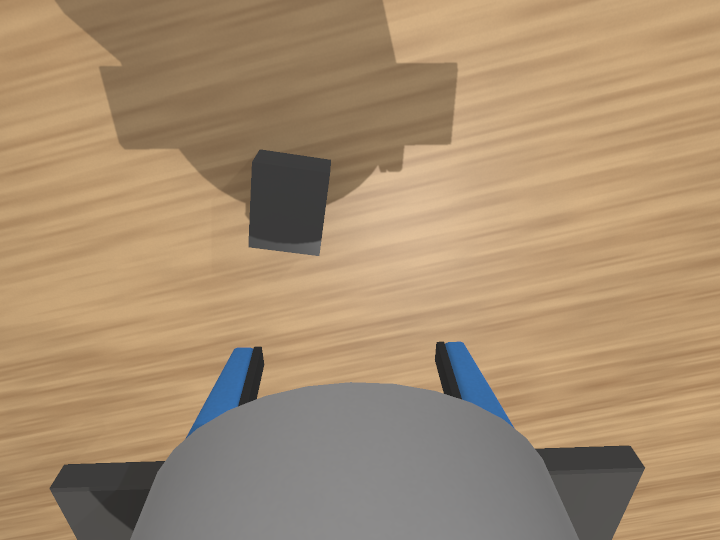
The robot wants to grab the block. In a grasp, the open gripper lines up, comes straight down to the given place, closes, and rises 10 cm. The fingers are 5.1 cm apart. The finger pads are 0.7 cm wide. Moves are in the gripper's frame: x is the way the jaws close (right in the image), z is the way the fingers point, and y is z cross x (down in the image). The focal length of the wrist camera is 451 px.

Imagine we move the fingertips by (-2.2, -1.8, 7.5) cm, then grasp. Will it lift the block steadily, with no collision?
Yes
